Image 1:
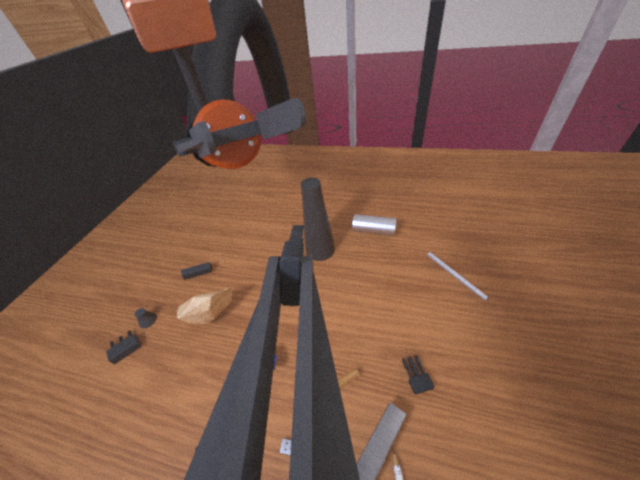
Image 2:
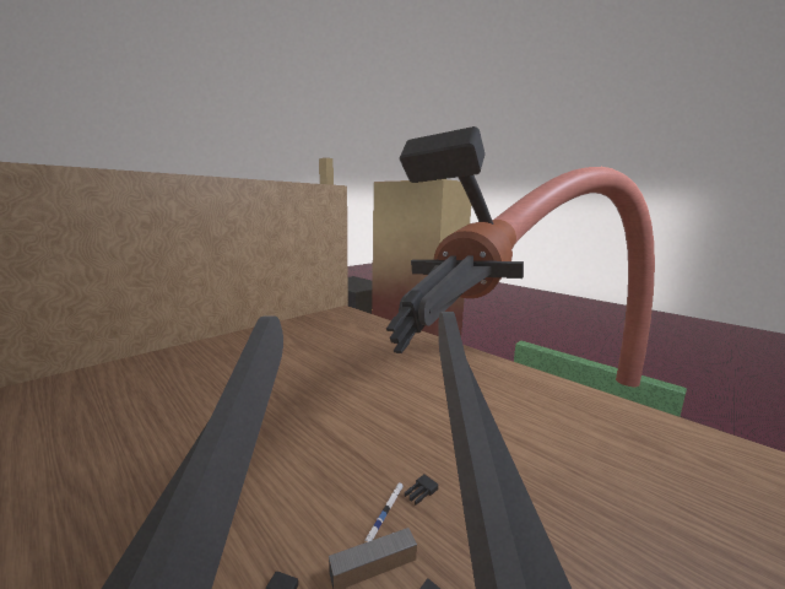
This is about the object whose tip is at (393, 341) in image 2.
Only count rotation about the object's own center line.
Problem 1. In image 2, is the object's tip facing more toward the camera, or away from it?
toward
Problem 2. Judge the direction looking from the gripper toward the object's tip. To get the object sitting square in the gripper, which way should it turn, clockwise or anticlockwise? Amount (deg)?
anticlockwise, 4°
